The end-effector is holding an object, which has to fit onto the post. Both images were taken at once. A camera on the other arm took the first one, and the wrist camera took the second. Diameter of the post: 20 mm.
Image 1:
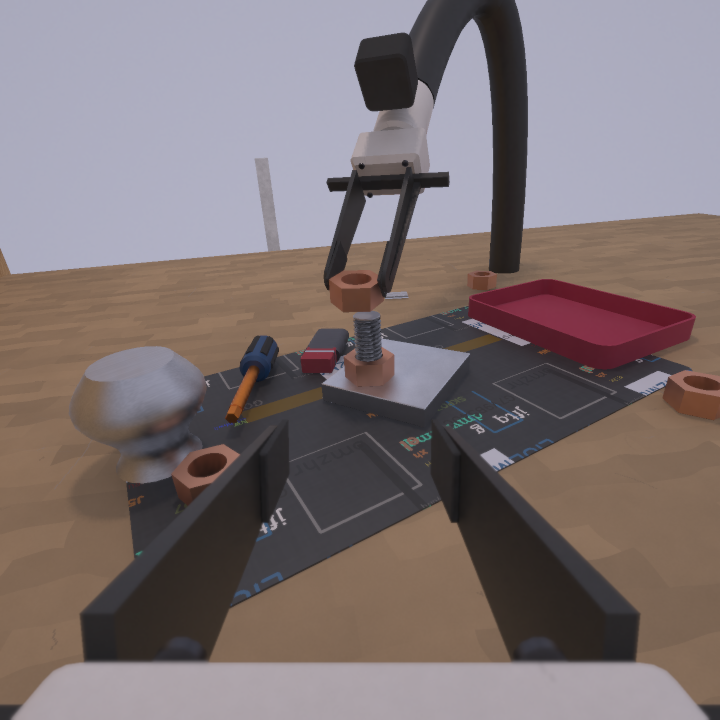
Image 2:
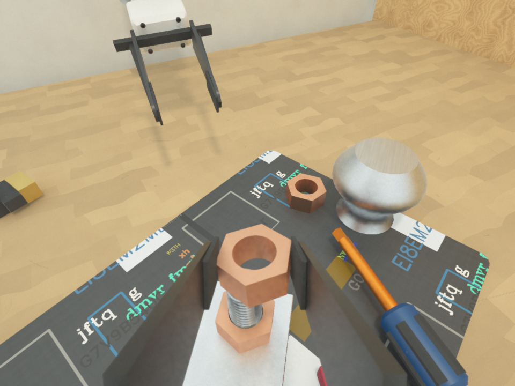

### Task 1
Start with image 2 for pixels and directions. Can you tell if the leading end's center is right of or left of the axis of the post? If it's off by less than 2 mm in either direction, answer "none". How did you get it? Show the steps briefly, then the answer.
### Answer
Leading end at x=256, y=274, post at x=244, y=284
Gap along the axis ≈ 9.0 mm
Pushed straight on, it lands at x=256, y=283
Its miss has a component of 12.6 px right
Scale that way ≈ 1.94 px/mm
Offset = 12.6 / 1.94 = 6.5 mm
=> right
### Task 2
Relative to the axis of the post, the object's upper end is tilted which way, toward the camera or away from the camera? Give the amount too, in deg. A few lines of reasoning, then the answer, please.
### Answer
If it were straight, the object would be seen about 30° from end-on
It's seen about 37° from end-on
Its upper end leans 37 - 30 = 7° away from the camera, so its leading end points toward the camera
=> 7 degrees away
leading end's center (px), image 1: x=357, y=302
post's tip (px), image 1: x=366, y=314
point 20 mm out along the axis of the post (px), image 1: x=365, y=286
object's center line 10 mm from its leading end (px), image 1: x=356, y=288
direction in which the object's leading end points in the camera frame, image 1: [0.03, 0.84, 0.54]
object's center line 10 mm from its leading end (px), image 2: x=255, y=261
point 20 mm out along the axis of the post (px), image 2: x=243, y=262
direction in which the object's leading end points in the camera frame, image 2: [0.07, 0.78, 0.62]
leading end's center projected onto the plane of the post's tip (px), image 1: x=357, y=314
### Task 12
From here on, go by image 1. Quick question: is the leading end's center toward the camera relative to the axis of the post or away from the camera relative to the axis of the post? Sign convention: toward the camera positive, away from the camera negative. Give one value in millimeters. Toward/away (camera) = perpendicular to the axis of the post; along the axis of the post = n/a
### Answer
-2.1
